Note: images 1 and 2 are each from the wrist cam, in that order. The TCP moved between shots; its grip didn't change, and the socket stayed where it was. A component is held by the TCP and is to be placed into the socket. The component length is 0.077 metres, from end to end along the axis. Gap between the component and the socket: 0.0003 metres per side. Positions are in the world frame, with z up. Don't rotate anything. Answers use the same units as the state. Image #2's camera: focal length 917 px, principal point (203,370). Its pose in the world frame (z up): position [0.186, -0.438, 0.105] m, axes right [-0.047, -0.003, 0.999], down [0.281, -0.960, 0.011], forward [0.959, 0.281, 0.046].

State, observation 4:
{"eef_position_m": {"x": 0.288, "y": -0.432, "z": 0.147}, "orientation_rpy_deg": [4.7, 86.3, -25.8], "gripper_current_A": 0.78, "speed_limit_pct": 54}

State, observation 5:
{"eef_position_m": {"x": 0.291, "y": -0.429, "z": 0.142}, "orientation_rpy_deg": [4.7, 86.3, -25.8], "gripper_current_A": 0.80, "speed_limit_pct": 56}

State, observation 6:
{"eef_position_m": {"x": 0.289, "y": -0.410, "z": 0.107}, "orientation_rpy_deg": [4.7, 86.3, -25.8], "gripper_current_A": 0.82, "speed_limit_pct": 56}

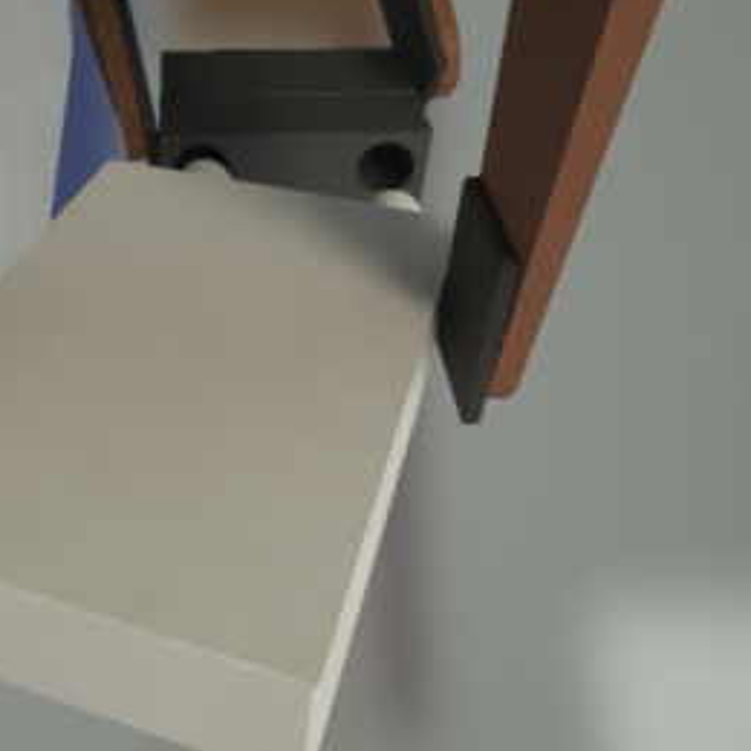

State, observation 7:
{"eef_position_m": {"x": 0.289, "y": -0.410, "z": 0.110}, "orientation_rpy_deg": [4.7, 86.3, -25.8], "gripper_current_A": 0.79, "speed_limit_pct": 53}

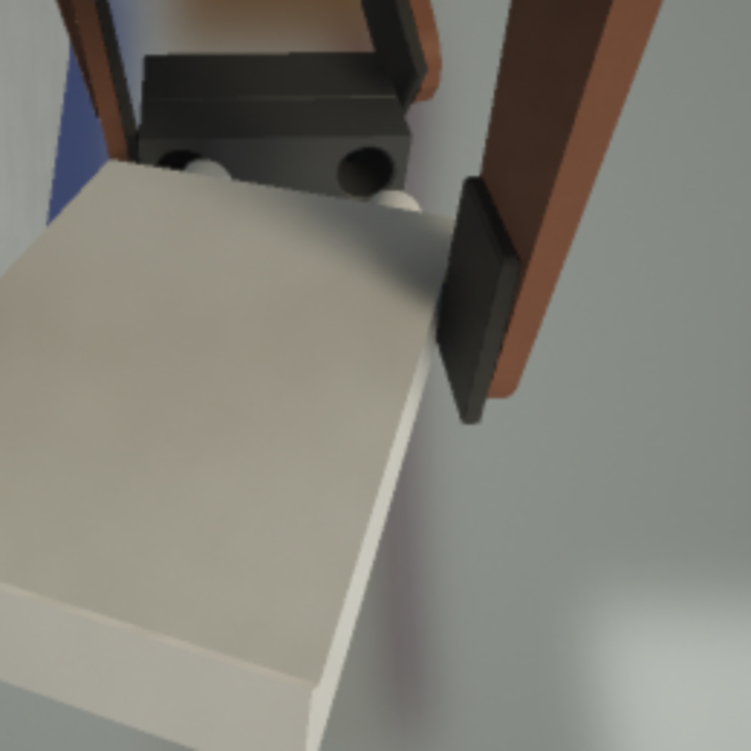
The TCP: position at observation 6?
{"x": 0.289, "y": -0.410, "z": 0.107}
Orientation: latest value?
[4.7, 86.3, -25.8]
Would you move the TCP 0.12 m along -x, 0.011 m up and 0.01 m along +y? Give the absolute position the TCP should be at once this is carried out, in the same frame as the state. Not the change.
{"x": 0.169, "y": -0.400, "z": 0.121}
